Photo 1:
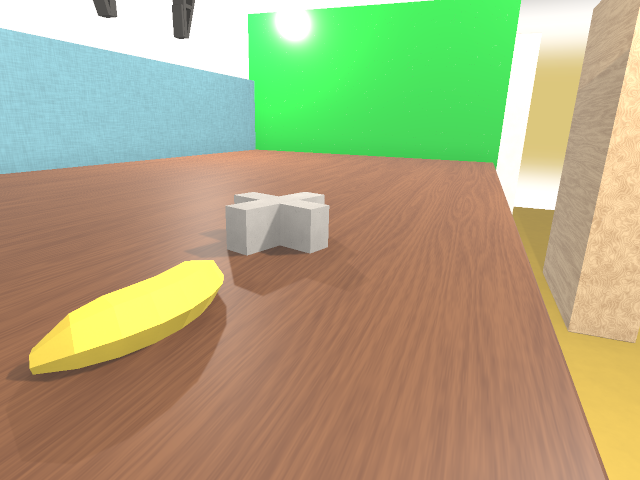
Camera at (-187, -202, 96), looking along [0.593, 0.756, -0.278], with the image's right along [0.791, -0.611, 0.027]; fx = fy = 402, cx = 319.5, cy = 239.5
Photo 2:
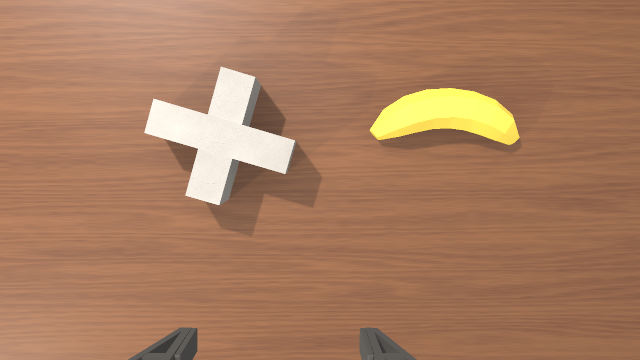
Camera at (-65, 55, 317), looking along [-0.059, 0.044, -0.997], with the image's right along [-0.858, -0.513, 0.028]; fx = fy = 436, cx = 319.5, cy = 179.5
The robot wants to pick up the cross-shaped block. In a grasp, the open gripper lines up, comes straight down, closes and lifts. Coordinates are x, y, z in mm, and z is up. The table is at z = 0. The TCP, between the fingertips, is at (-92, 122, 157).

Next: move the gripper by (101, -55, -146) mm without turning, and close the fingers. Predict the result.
A finger hits the cross-shaped block on the way in.

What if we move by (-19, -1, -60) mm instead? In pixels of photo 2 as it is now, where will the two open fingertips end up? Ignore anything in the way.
(259, 304) and (377, 304)

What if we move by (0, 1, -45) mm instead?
(219, 301) and (347, 301)

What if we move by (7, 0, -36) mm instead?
(203, 296) and (336, 297)

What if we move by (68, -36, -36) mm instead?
(123, 162) and (261, 163)

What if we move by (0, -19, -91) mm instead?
(253, 244) and (357, 245)

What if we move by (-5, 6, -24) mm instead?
(213, 333) and (355, 333)

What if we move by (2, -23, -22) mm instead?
(233, 269) and (376, 269)
